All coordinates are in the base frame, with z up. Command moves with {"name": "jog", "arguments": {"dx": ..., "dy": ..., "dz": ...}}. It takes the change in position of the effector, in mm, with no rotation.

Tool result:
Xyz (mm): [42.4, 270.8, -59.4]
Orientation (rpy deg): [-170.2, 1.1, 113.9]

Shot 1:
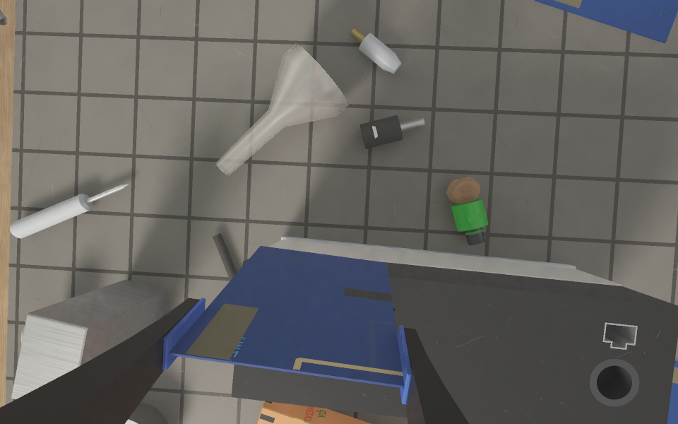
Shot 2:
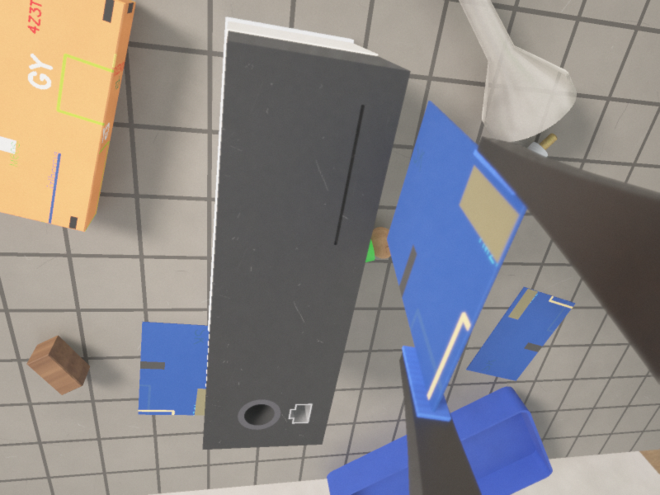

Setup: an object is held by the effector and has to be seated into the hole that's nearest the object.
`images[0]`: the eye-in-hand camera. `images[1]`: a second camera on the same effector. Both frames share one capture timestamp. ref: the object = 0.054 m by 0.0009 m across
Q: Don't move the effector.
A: {"name": "jog", "arguments": {"dx": 0.0, "dy": 0.0, "dz": 0.0}}
